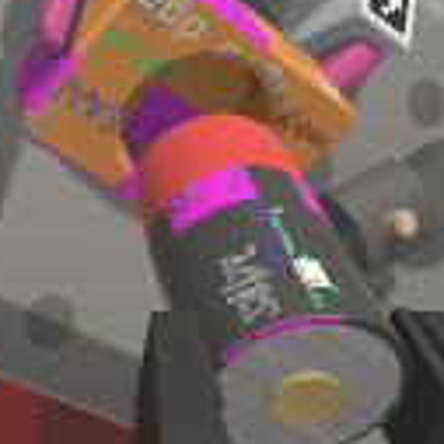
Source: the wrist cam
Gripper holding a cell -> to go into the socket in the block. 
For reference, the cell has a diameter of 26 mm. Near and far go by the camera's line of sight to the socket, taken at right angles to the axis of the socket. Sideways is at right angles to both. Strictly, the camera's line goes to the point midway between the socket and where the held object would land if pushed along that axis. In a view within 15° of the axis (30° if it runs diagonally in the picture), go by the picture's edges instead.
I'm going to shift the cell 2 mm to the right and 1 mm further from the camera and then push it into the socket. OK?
Yes. It's already straight, so go ahead.
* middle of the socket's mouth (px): (199, 130)
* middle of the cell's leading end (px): (208, 180)
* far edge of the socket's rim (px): (223, 184)
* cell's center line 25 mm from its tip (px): (248, 271)
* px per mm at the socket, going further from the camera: 4.5
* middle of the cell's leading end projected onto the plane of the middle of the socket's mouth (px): (185, 129)
